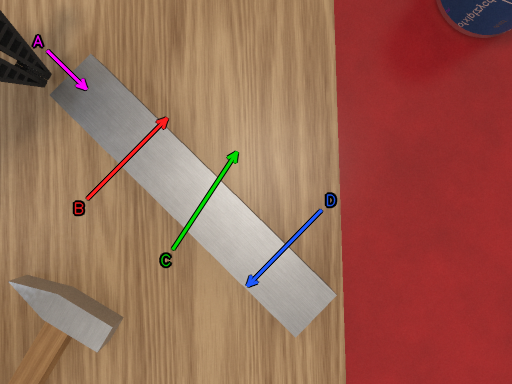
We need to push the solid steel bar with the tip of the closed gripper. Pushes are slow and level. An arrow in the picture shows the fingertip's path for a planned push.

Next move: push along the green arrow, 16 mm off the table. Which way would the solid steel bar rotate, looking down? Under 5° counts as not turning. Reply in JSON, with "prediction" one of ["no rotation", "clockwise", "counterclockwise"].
{"prediction": "counterclockwise"}
